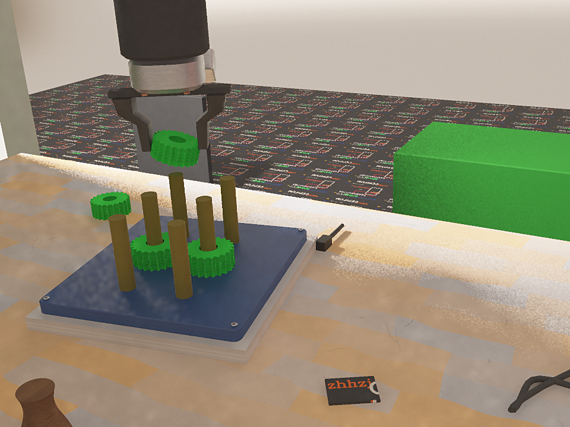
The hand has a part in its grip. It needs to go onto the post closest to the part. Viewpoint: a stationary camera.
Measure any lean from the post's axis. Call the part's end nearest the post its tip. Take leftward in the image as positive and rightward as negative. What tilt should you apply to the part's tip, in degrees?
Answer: -15.4°
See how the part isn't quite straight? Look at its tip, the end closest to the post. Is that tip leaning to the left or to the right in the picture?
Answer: Left
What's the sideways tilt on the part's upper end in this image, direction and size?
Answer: Right, 15.4°
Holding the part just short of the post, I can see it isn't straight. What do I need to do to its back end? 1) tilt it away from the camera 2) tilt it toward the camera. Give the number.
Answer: 1
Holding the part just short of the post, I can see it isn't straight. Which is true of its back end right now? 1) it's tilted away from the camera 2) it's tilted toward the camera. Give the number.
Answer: 2
